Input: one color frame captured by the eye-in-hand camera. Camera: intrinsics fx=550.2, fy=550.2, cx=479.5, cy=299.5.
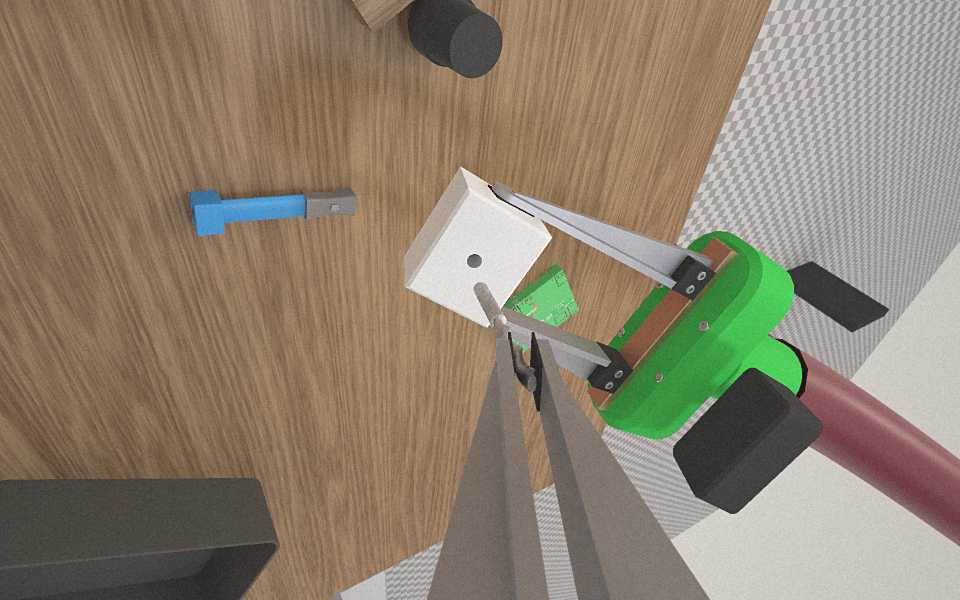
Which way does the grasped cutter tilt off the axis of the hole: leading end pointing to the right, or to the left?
Left
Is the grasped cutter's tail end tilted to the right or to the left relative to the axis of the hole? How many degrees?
Right, 5°
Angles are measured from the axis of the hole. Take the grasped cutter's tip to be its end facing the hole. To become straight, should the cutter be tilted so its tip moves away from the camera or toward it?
It should be tilted so its tip moves toward the camera.
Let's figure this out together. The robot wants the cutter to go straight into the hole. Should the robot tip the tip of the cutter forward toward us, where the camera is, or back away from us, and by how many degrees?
Forward toward us, 5 degrees.
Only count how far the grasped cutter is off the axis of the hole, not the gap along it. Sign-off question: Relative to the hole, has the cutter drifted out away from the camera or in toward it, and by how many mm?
In toward the camera, 1.0 mm
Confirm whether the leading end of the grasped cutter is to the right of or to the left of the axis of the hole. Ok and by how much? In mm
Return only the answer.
Left, 0.8 mm
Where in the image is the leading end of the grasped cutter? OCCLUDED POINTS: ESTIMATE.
(480, 288)
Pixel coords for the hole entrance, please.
(474, 261)
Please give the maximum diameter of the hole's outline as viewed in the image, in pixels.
15 px
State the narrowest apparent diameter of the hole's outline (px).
14 px
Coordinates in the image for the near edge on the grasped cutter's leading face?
(478, 283)
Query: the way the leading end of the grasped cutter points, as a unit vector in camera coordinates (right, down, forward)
[-0.19, -0.37, 0.91]
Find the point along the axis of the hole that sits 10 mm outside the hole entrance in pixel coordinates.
(477, 272)
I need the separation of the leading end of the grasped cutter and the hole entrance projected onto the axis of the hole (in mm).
23.9 mm
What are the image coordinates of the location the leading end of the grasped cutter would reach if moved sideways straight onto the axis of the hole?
(483, 290)
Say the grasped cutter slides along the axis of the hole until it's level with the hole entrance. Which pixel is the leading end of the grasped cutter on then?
(471, 259)
